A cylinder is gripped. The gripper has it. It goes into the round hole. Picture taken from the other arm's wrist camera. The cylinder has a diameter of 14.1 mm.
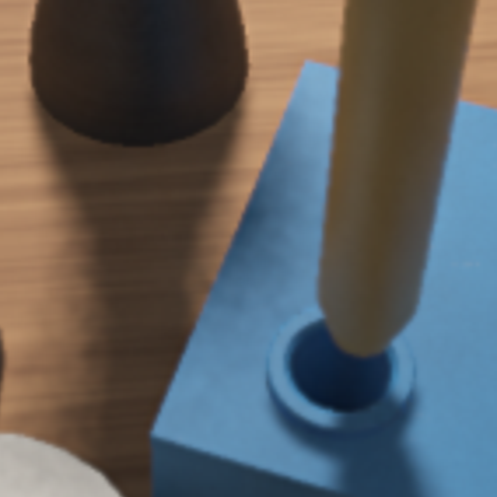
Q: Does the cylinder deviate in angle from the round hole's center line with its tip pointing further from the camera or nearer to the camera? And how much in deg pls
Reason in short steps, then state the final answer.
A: Tip at (362, 329)
50 mm back along its center line: (398, 84)
If it were straight, that would be at (405, 87)
The difference has a component of 1.3 px further from the camera
At about 6.48 px/mm, that's 1.3 / 6.48 = 0.2 mm
Its rear end leans asin(0.2 / 50) = 0° that way
=> 0°
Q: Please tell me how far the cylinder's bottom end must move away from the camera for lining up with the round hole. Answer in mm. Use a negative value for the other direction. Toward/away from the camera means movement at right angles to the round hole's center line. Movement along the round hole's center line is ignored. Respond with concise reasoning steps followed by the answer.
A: Tip at (362, 329), round hole at (341, 365)
Gap along the axis ≈ 6.0 mm
Pushed straight in, it lands at (358, 352)
Its miss has a component of 15.1 px further from the camera
Scale that way ≈ 5.88 px/mm
Offset = 15.1 / 5.88 = 2.6 mm
=> -2.6
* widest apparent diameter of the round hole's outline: 104 px
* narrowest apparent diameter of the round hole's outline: 87 px
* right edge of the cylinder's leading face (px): (394, 334)
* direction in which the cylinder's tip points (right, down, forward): [-0.02, 0.58, 0.81]
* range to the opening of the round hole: 22.2 cm
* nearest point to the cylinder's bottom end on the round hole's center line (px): (345, 342)
